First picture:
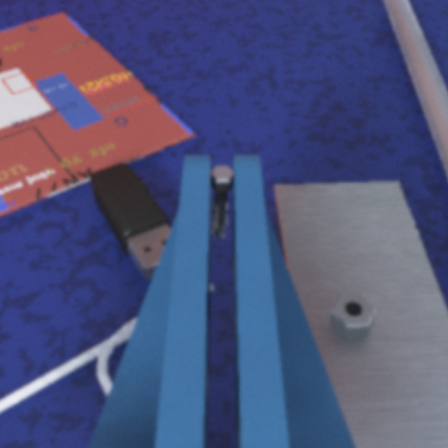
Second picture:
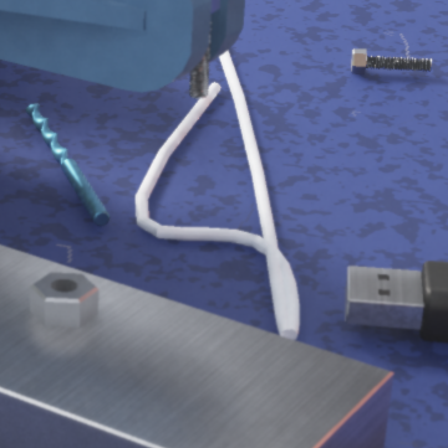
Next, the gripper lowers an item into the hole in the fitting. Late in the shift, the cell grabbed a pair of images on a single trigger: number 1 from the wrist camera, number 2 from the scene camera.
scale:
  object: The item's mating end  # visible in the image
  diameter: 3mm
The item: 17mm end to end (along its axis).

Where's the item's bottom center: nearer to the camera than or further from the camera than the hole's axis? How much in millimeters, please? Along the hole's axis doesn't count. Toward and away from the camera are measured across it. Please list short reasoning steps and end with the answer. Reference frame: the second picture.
The second picture: bottom at [198, 95], hole at [64, 285]
The first picture: bottom at [218, 233], hole at [353, 309]
Let g be the gap along the axis, d the offset away from the second picture's camera, and s the offset to the right in the second picture
s ≈ 18.9 mm
In the second picture it looks 29.2 mm out along the axis: 0.88 g + 0.47 d - 0.02 s = 29.2
In the first picture it looks 9.2 mm out along the axis: 0.65 g - 0.58 d + 0.5 s = 9.2
Solving: g = 20.9 mm, d = 23.8 mm
So: further, 23.8 mm
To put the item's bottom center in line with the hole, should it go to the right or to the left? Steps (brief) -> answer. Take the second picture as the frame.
Bottom at [198, 95], hole at [64, 285]
Gap along the axis ≈ 20.8 mm
Pushed straight in, it lands at [191, 218]
Its miss has a component of 124.4 px to the right
Scale that way ≈ 6.58 px/mm
Offset = 124.4 / 6.58 = 18.9 mm
So: left
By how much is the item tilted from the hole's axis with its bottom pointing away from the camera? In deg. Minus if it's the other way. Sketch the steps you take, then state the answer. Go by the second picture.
Bottom at [198, 95]
10 mm back along its center line: [200, 32]
If it were straight, that would be at [202, 32]
The difference has a component of 0.9 px nearer to the camera
At about 2.36 px/mm, that's 0.9 / 2.36 = 0.4 mm
Its back end leans asin(0.4 / 10) = 2° that way, so its bottom points further from the camera
So: 2
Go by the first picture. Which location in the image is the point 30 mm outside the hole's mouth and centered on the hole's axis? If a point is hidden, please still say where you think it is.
[367, 209]
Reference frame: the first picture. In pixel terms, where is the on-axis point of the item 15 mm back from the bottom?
[222, 179]
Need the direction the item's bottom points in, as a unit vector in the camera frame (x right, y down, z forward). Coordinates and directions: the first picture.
[-0.04, 0.86, 0.51]
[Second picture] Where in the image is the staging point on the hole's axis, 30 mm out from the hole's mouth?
[67, 93]
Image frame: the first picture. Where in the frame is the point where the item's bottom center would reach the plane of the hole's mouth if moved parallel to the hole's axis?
[219, 300]
